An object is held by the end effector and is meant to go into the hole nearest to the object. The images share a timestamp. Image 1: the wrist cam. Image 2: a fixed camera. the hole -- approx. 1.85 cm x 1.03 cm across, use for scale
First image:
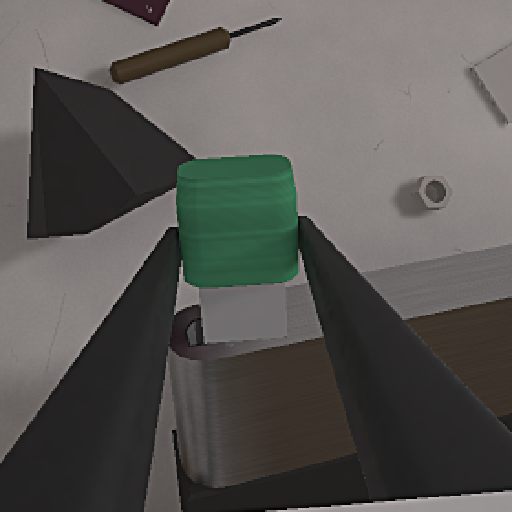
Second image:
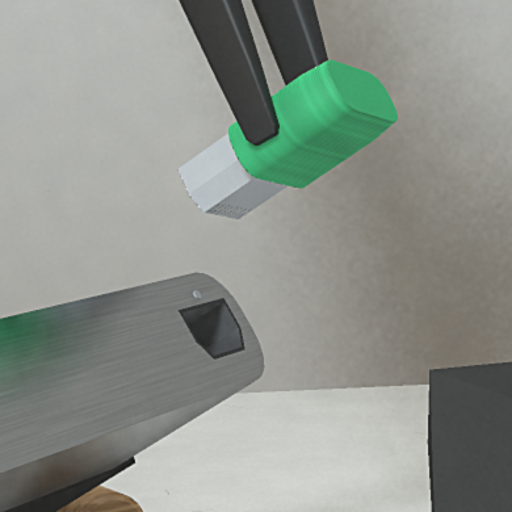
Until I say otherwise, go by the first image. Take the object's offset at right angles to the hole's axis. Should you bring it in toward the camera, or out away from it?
Out away from it
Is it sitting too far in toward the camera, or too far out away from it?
Too far in toward the camera
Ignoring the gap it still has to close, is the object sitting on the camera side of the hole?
Yes
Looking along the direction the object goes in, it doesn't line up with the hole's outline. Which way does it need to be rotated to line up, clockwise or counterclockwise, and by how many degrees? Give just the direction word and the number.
counterclockwise 13
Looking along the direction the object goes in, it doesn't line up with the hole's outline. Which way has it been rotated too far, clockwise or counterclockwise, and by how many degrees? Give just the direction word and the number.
clockwise 13
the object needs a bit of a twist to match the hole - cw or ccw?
ccw
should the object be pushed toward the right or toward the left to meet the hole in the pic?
toward the left
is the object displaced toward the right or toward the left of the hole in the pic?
toward the right
